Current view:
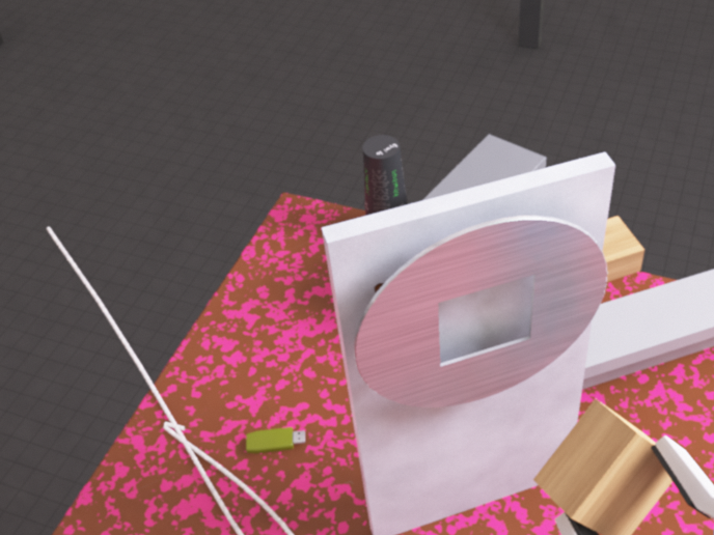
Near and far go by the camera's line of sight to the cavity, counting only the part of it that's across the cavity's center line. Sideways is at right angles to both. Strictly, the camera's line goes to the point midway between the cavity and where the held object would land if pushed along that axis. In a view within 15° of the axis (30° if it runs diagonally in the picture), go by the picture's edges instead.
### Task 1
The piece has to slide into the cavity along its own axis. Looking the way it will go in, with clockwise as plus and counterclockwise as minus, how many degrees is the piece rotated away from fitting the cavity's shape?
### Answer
-35°
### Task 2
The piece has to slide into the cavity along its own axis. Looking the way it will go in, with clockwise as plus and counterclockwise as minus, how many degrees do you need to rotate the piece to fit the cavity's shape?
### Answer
+35°
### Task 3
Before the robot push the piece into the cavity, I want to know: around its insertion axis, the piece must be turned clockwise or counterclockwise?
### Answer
Clockwise
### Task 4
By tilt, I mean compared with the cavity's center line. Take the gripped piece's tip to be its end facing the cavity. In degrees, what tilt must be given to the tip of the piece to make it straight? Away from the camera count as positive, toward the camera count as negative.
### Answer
-11°
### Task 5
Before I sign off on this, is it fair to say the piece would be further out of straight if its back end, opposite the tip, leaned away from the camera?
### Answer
No
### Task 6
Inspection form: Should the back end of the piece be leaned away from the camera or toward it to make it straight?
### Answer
The back end should be leaned 11° away from the camera.
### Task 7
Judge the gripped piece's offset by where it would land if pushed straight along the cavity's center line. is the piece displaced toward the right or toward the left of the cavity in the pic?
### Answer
toward the right
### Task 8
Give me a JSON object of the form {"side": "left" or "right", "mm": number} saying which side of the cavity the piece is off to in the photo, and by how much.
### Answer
{"side": "right", "mm": 10.8}
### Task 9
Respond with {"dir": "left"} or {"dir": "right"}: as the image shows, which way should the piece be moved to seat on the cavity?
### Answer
{"dir": "left"}
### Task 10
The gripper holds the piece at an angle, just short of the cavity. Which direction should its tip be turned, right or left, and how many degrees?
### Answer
Right, 16 degrees
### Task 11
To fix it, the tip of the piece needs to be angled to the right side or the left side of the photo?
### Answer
It needs to be angled to the right side.
